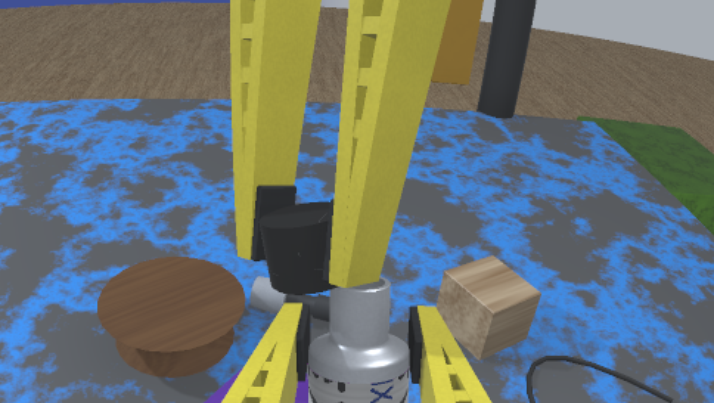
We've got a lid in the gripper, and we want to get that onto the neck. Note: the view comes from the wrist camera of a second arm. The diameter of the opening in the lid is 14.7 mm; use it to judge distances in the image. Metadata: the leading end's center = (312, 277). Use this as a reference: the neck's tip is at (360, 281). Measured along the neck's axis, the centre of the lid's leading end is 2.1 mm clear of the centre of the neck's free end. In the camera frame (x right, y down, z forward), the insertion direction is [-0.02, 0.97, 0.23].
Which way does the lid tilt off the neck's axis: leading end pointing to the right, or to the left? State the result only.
Right
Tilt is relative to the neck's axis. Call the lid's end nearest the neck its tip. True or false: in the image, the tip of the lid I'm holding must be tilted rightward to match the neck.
False
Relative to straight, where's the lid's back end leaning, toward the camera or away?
It's leaning toward the camera.
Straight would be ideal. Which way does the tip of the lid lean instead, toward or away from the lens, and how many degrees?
Away from the lens, 5°
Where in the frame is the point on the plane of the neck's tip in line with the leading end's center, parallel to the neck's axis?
(312, 287)
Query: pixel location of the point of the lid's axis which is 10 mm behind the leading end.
(305, 233)
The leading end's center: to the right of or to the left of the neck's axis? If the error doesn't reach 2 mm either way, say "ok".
Left
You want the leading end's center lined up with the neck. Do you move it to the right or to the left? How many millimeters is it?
Right, 10.2 mm
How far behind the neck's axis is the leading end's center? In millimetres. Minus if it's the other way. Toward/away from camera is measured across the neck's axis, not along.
-4.6
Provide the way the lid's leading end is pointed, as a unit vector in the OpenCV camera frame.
[0.12, 0.94, 0.32]
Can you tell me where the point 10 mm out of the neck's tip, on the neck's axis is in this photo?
(361, 237)
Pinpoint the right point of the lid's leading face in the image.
(354, 272)
